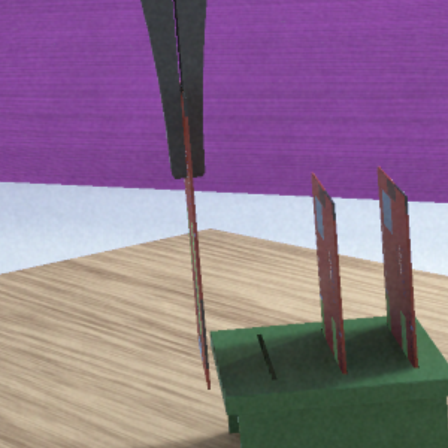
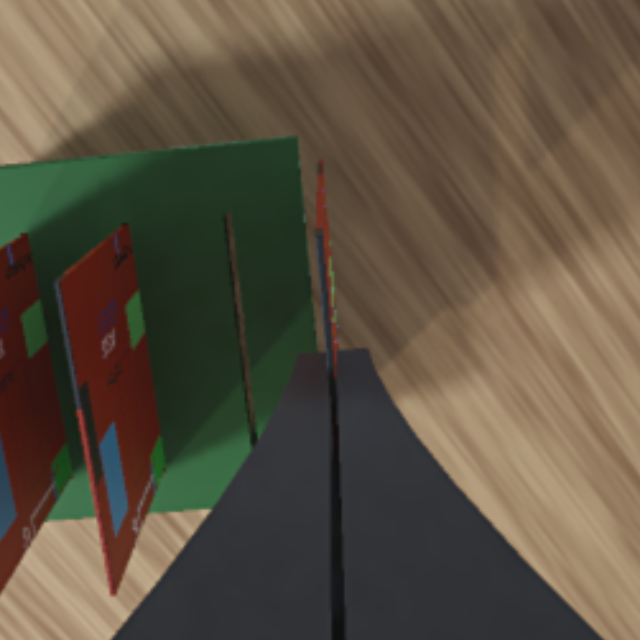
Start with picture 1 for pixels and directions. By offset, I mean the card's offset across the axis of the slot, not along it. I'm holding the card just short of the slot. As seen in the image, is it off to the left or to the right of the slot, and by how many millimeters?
To the left, 19 mm
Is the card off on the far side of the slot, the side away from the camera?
No
